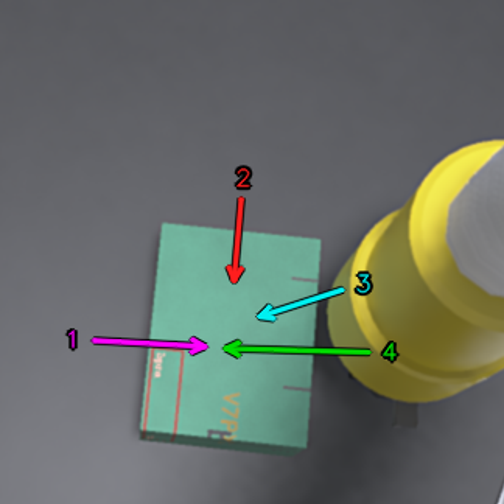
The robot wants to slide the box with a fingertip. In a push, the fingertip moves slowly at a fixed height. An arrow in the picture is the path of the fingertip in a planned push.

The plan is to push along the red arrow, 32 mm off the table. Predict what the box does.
It slides along with almost no turn.
